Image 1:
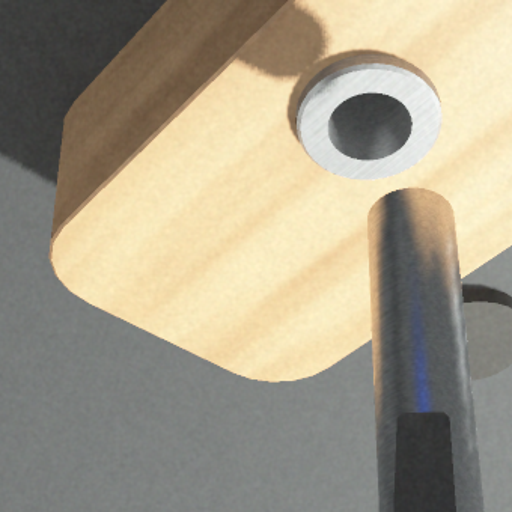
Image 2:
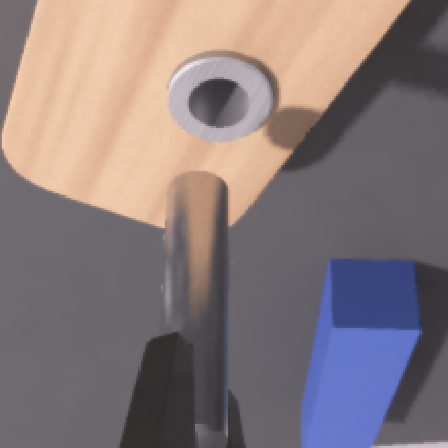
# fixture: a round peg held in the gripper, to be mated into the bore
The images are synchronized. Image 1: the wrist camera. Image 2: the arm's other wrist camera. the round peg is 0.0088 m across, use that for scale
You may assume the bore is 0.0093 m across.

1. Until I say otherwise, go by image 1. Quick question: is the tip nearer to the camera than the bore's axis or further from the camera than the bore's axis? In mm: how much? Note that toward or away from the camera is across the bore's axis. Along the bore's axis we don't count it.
1.1 mm nearer

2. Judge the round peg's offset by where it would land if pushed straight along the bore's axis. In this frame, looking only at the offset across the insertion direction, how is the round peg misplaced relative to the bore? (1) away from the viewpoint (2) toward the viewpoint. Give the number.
2

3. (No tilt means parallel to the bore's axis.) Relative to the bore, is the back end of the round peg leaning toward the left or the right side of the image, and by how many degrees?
Toward the left side, 2.7 degrees

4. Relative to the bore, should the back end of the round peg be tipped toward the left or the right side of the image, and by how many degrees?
Toward the right side, 2.7 degrees
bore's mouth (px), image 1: [370, 127]
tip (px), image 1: [410, 220]
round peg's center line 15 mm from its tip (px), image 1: [419, 338]
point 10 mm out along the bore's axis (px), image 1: [377, 193]
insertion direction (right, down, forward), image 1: [-0.09, -0.85, 0.52]
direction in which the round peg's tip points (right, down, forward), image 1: [-0.04, -0.85, 0.52]
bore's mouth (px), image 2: [219, 104]
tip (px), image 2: [197, 193]
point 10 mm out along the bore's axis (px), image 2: [215, 153]
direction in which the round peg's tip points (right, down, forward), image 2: [0.04, -0.86, 0.50]
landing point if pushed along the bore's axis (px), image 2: [204, 116]
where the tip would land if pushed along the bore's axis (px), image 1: [396, 115]

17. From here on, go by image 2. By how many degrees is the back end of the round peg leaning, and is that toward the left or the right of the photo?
2.4°, toward the right.

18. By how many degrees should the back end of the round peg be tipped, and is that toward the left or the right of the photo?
2.4°, toward the left.

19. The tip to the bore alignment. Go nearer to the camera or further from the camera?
nearer

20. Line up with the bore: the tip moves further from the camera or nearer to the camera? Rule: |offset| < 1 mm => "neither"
nearer
